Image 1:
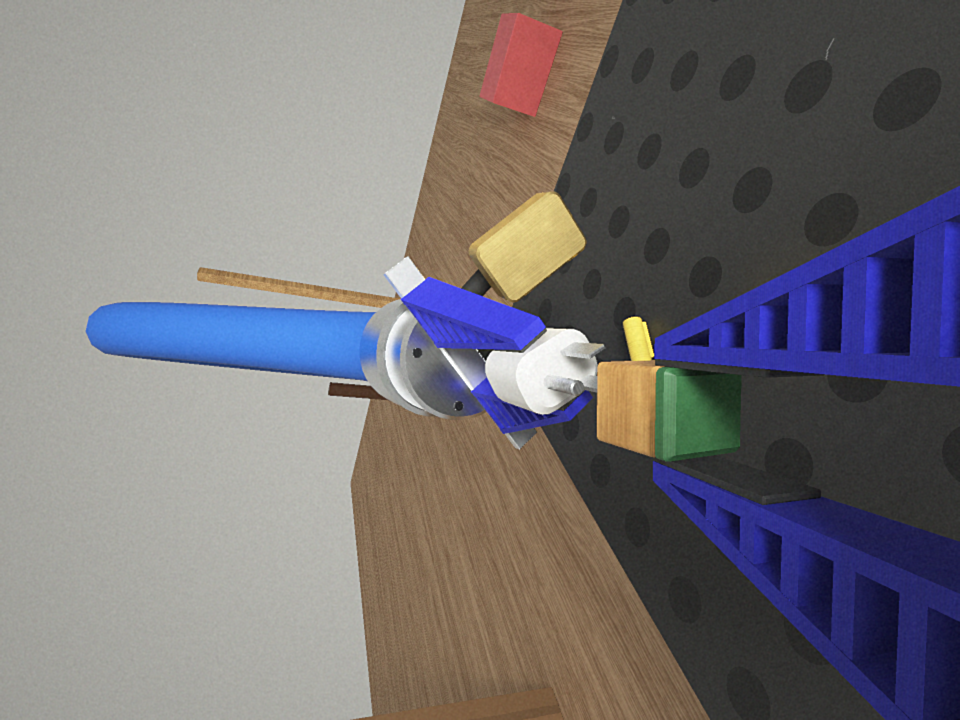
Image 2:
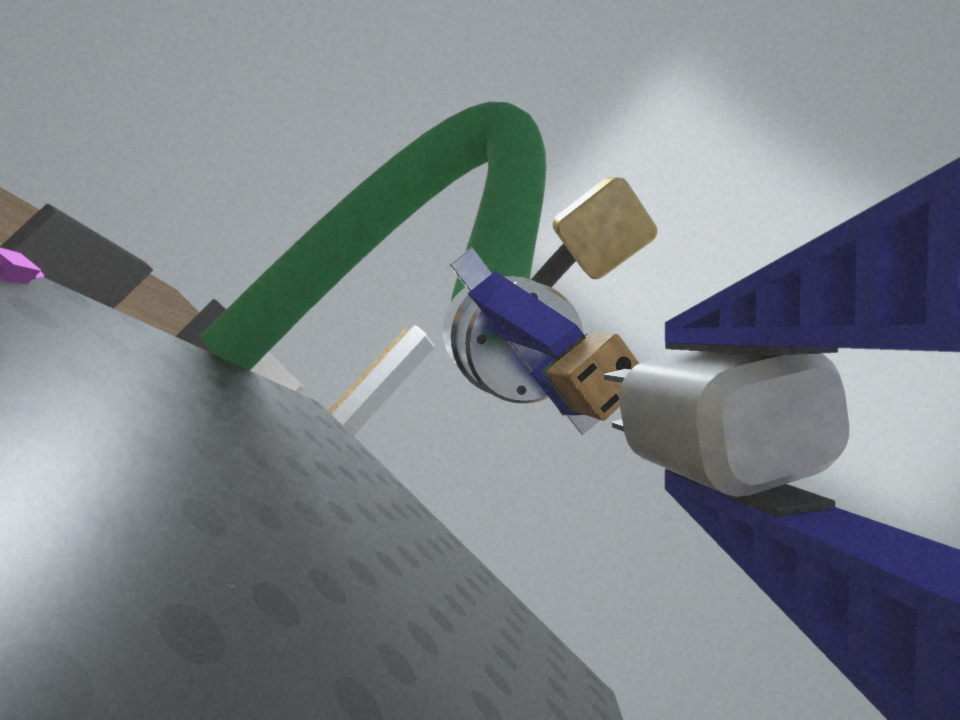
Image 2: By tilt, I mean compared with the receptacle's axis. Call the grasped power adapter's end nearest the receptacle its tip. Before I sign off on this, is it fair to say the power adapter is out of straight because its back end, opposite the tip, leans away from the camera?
No
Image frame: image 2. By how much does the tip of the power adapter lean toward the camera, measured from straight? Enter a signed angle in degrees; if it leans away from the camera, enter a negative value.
-1.9°
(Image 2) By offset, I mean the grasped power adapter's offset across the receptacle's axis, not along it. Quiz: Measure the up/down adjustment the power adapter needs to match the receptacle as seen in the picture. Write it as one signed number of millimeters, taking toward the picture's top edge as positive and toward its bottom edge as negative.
+3 mm
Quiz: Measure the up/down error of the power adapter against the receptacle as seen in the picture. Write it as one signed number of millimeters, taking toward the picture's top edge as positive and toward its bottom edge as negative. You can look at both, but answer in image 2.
-3 mm
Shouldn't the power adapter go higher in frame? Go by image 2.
Yes
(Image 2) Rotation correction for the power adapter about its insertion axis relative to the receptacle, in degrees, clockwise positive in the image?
-28.2
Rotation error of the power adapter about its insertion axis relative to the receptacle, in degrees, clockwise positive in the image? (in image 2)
+28.2
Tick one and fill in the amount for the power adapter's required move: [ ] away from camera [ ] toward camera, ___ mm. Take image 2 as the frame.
Away from camera, 6 mm
